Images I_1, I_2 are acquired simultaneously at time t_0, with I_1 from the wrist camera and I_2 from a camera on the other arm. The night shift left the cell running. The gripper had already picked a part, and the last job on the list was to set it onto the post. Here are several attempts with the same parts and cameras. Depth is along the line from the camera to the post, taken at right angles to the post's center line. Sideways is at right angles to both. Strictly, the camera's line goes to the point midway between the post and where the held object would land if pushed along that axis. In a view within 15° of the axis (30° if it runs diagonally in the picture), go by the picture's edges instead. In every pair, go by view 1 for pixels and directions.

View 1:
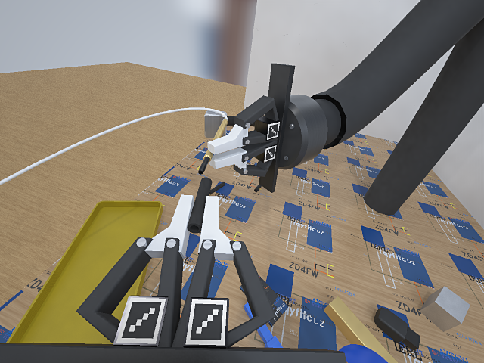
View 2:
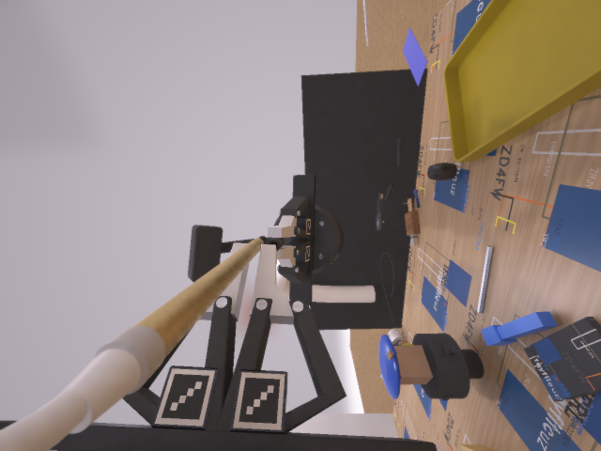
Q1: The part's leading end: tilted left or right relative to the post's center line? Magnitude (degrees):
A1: left, 5 deg

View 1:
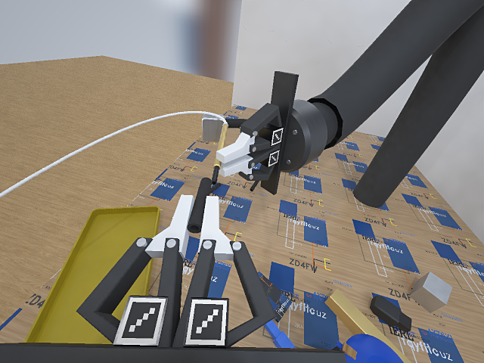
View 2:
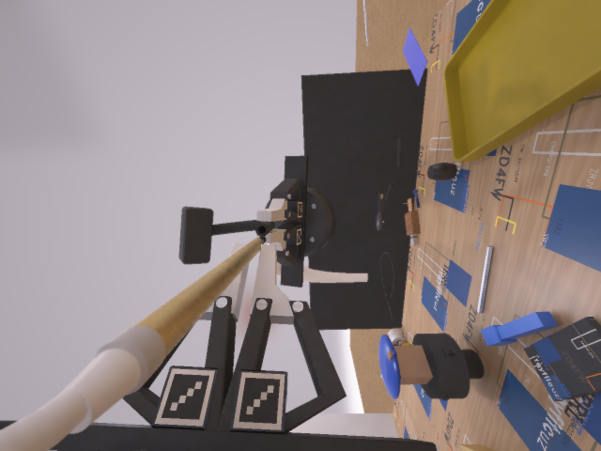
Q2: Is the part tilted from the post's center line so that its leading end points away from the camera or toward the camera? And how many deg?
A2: 0 deg
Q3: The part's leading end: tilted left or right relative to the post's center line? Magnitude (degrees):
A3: 0 deg

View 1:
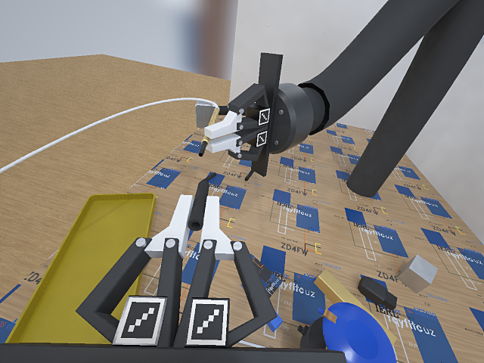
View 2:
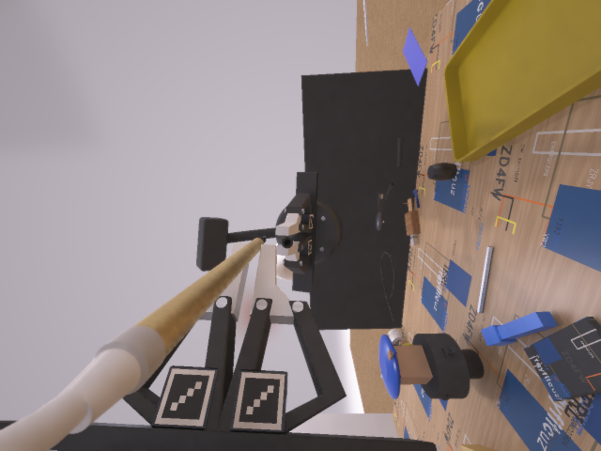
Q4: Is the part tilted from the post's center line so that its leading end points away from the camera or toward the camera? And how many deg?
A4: away, 8 deg
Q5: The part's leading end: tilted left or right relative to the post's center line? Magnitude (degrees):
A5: left, 1 deg

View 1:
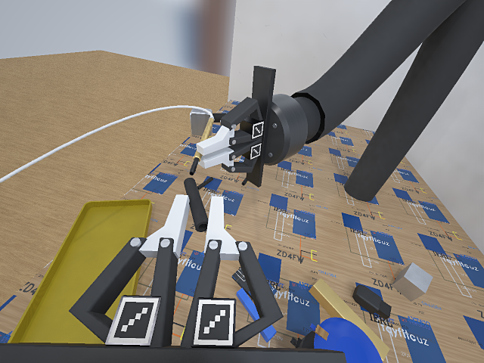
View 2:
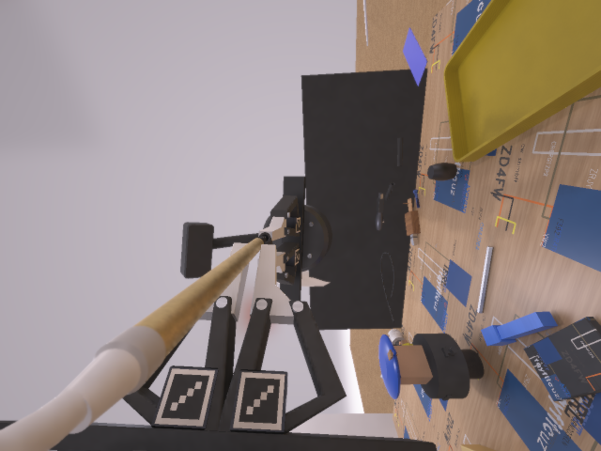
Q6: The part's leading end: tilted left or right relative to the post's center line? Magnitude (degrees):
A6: left, 20 deg
